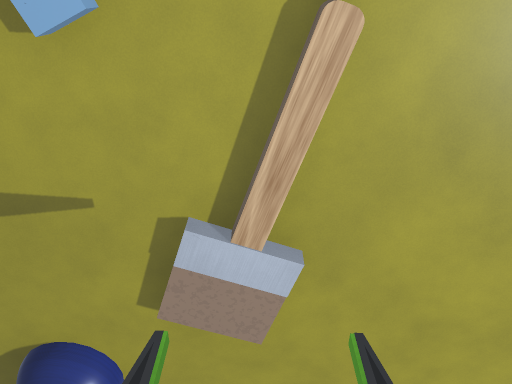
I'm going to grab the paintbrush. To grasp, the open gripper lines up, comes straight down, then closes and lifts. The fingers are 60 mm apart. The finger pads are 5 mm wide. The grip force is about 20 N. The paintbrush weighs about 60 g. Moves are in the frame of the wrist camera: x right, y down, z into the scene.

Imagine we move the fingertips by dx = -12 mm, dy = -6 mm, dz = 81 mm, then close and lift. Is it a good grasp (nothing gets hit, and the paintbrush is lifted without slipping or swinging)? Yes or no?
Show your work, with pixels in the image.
Open fingertips: (181, 268) and (290, 269)
Their height above the table: 18 mm
Way in: clear.
Between the pads: nothing. They close 5 mm short of it.
Answer: No

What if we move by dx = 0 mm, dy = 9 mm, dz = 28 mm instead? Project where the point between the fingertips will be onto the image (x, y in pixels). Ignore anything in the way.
(258, 333)

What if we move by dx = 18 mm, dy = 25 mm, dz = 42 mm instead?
(299, 356)
